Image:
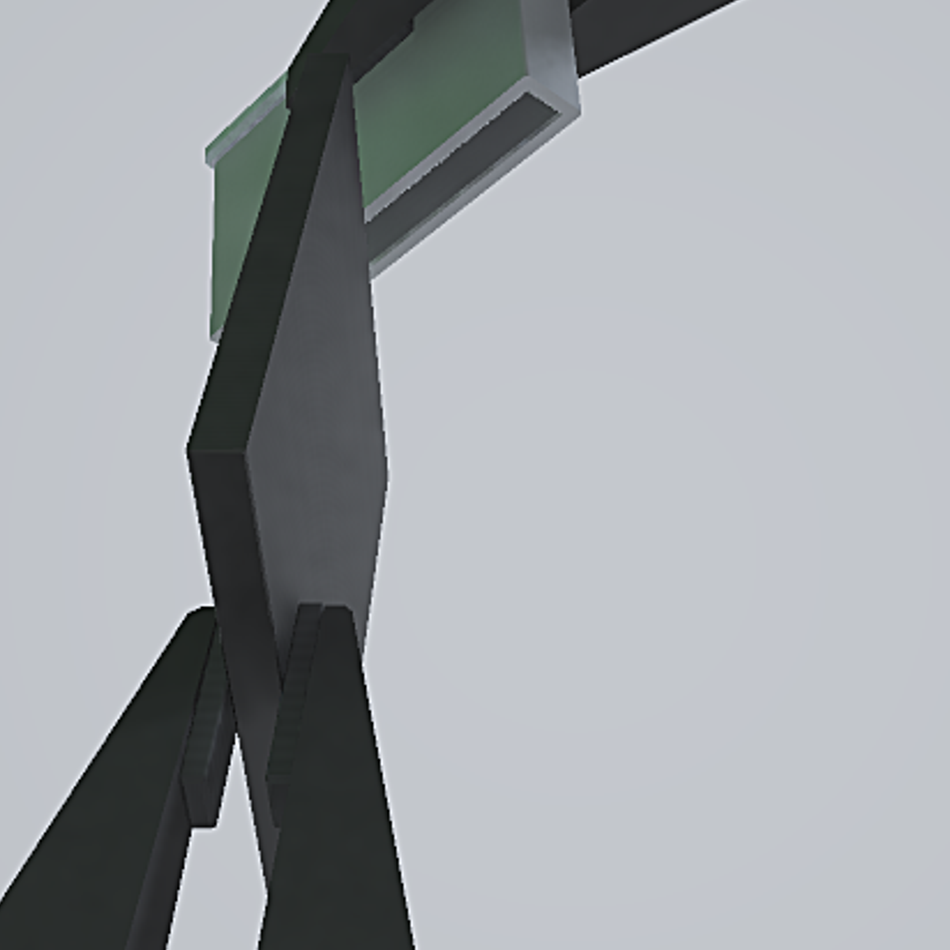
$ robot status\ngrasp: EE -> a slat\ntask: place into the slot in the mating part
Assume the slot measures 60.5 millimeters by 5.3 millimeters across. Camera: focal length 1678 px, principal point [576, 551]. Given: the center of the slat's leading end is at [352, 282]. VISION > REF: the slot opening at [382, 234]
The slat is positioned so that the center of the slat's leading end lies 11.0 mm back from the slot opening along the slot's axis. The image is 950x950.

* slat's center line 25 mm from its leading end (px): [330, 391]
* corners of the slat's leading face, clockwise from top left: [308, 52], [349, 52], [388, 476], [354, 476]
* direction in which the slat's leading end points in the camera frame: [-0.01, -0.62, 0.78]
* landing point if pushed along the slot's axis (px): [350, 216]

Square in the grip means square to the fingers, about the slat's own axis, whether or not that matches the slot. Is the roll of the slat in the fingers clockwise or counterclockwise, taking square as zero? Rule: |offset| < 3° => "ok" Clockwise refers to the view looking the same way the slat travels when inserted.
ok
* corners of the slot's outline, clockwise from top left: [229, 337], [527, 93], [558, 114], [260, 352]

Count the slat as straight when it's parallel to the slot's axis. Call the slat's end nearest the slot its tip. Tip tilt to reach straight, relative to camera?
21° toward the camera.

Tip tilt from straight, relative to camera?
21° away from the camera.

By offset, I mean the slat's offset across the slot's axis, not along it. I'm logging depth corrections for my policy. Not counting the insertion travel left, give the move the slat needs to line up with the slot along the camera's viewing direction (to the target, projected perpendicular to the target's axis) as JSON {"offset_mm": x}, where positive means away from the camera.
{"offset_mm": 3.4}

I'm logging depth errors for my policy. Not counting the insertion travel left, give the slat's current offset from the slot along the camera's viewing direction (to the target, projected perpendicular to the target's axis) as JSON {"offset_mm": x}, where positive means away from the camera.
{"offset_mm": -3.4}
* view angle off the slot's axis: 49°
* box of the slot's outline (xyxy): [229, 93, 558, 352]

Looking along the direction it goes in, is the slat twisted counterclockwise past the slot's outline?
Yes.

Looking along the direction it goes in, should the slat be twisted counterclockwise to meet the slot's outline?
No.
